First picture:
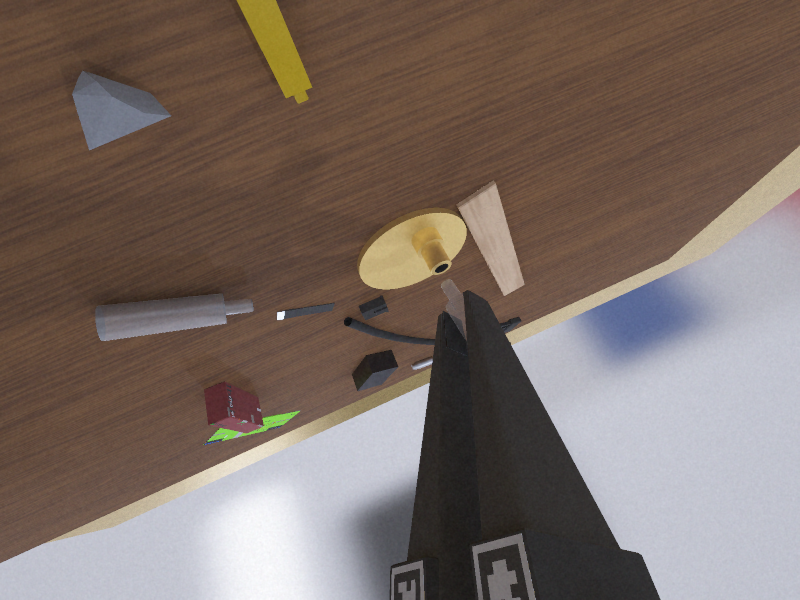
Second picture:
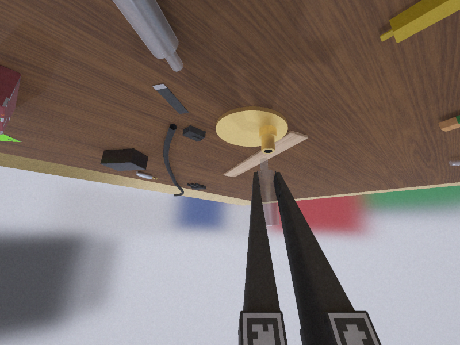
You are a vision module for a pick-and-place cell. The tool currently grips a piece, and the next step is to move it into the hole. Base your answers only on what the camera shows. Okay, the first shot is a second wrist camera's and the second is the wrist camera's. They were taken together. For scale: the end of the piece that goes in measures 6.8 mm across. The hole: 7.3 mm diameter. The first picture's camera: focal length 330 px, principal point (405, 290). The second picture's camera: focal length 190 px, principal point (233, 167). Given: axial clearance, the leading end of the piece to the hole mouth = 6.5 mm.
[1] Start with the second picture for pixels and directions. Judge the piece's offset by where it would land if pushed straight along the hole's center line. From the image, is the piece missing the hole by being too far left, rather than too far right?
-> Yes
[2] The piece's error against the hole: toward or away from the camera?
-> Away
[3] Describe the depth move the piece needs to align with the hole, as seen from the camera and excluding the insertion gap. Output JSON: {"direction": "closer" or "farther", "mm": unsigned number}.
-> {"direction": "closer", "mm": 2.4}
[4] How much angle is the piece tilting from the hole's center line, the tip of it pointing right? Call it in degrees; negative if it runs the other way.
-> -5
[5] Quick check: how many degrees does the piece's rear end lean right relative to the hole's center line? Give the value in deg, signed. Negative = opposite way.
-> 5
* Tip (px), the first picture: (446, 283)
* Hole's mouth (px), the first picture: (441, 268)
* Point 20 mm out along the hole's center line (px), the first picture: (459, 300)
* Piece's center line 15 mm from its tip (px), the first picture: (460, 305)
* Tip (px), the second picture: (263, 159)
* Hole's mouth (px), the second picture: (268, 151)
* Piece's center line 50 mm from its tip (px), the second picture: (269, 216)
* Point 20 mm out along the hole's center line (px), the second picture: (268, 172)
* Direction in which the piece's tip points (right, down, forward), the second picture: [-0.05, -0.95, 0.32]
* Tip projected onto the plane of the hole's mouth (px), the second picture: (263, 152)
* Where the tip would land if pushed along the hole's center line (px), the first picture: (440, 273)
